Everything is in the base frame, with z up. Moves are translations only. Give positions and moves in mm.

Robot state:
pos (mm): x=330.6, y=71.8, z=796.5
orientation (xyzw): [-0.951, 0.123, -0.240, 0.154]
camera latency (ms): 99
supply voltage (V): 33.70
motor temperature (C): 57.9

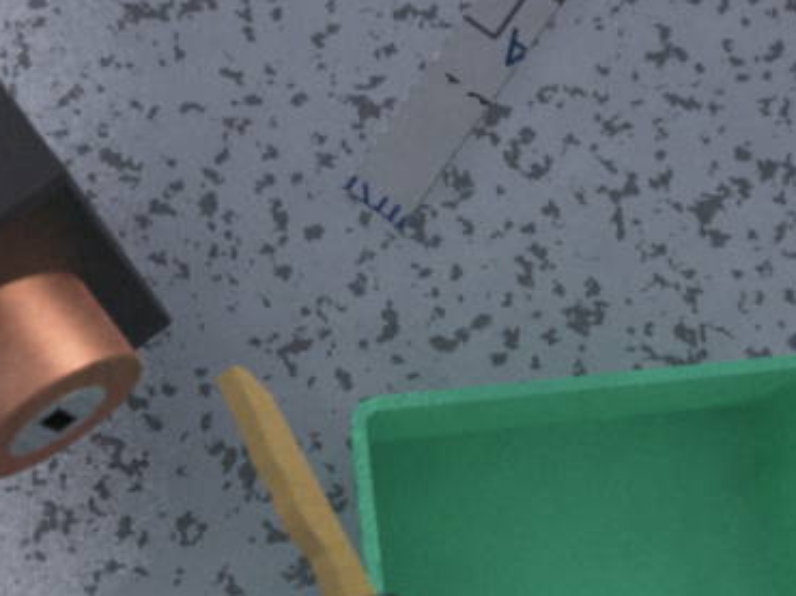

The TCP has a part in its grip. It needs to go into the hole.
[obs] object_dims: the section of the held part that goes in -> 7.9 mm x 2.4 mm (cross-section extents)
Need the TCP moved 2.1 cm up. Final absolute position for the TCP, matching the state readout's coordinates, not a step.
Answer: x=330.6, y=71.8, z=817.5
